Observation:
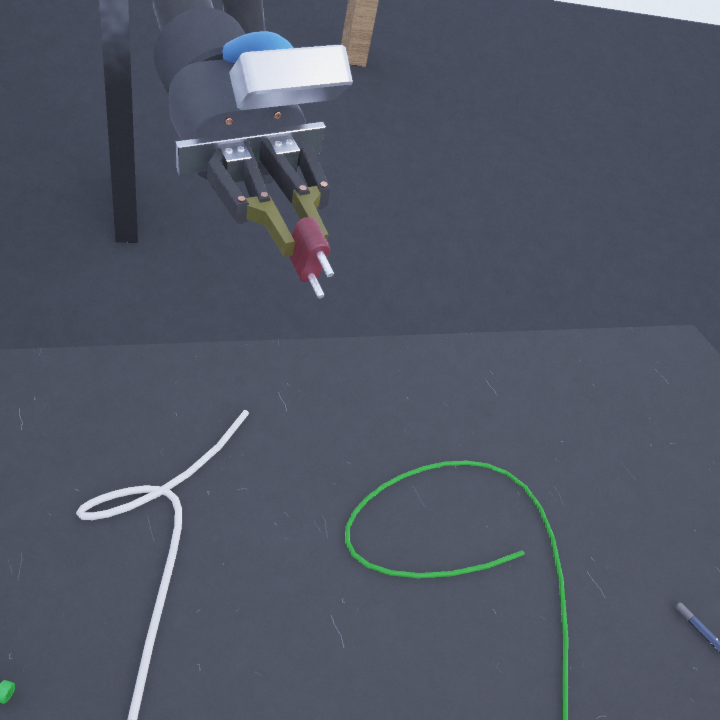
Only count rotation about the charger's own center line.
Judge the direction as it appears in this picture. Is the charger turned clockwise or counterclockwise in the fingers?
clockwise
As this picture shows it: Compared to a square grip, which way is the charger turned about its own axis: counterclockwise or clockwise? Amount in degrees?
10 degrees clockwise
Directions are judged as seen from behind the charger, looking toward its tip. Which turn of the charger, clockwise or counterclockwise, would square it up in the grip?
clockwise
